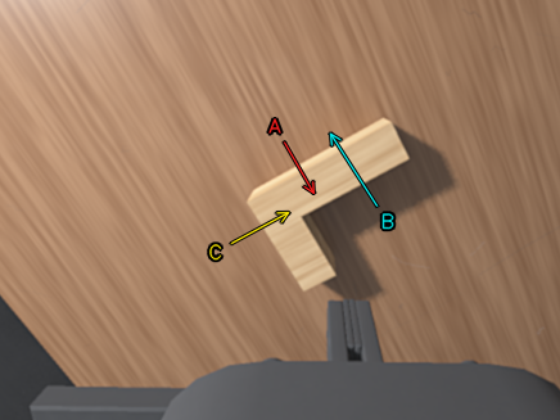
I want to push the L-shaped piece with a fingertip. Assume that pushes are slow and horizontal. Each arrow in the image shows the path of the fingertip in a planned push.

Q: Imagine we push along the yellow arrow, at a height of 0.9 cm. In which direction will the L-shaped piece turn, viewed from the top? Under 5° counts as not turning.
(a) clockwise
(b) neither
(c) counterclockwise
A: b
